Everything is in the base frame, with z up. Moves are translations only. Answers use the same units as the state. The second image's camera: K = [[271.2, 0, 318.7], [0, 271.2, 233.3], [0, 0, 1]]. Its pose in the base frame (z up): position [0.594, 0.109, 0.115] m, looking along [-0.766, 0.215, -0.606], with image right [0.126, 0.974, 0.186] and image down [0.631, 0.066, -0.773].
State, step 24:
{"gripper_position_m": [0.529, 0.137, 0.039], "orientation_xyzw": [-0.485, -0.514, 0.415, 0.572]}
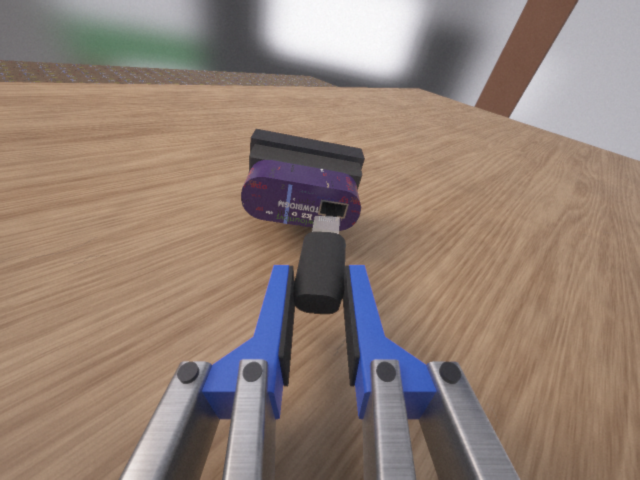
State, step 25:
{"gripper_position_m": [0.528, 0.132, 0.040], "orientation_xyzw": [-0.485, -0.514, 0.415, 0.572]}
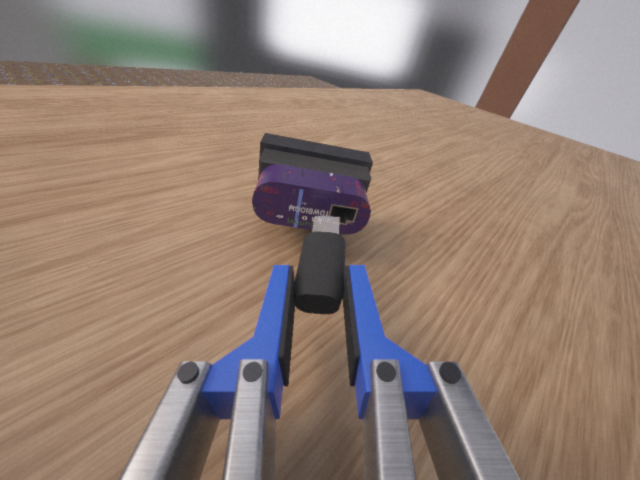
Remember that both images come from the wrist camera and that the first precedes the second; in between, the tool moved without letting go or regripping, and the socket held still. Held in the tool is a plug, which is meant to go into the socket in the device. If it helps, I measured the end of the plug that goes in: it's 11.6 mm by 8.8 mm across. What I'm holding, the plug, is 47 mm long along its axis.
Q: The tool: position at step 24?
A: [0.529, 0.137, 0.039]
